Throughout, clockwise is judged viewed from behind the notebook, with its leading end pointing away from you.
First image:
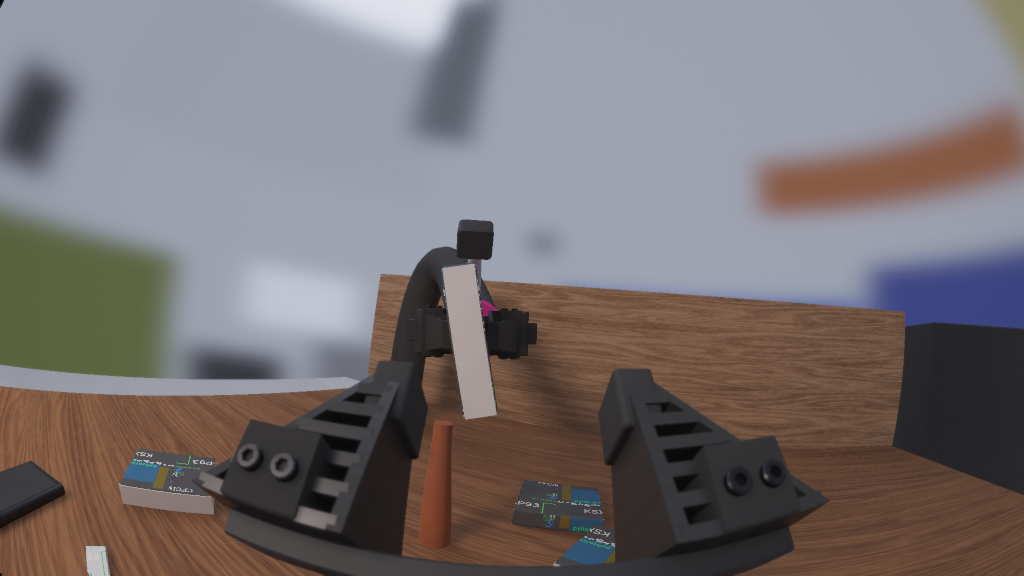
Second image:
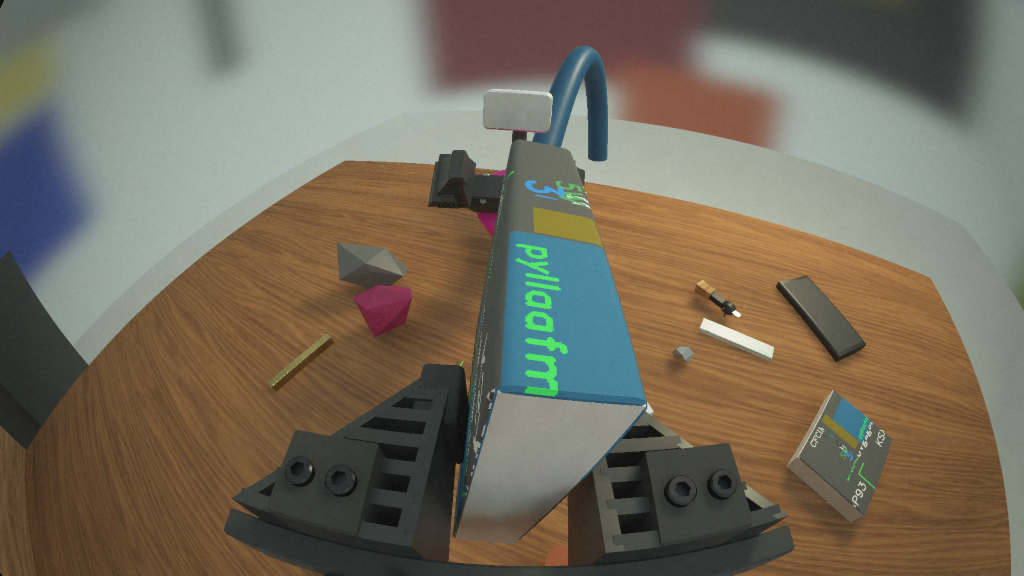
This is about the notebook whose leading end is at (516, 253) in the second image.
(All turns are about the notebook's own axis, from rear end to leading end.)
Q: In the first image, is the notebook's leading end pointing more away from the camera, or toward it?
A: Toward
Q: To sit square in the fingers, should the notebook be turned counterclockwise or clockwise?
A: Counterclockwise
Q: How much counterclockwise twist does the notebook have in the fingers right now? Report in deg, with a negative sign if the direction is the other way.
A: -9.9
